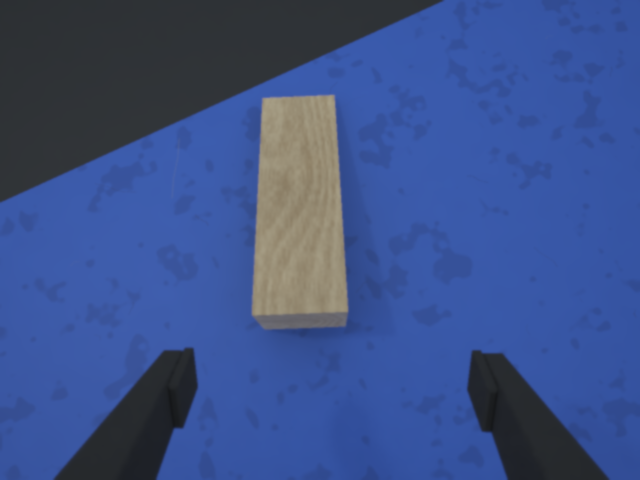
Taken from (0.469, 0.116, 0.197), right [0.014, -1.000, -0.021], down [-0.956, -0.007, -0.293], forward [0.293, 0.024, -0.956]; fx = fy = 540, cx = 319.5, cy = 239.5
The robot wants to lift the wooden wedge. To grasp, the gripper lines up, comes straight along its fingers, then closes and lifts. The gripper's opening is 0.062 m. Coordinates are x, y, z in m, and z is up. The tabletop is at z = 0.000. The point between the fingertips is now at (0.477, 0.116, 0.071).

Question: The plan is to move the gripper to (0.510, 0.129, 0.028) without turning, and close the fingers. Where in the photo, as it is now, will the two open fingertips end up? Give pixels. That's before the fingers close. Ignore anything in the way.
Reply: (195, 270) and (388, 271)

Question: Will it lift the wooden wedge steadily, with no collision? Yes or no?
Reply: Yes

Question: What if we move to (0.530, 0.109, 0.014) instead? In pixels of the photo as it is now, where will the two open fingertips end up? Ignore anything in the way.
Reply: (267, 227) and (440, 227)

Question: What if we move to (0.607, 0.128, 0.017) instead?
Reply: (227, 40) and (384, 39)

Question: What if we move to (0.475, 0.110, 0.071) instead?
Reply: (223, 376) and (497, 379)

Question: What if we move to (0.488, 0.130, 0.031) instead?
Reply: (185, 338) and (388, 339)

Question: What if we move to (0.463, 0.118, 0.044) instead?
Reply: (207, 429) and (440, 432)

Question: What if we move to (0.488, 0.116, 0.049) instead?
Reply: (218, 332) and (446, 334)

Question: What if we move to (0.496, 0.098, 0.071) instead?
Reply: (280, 287) and (542, 289)
